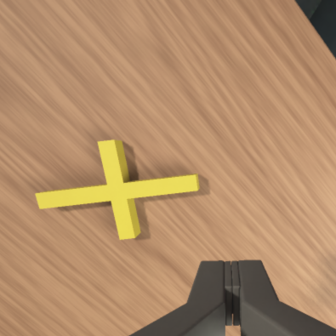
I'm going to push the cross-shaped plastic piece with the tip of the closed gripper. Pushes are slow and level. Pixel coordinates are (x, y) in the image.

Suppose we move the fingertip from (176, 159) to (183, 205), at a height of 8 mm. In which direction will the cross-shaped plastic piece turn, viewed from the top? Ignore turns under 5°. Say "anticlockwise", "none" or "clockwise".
clockwise
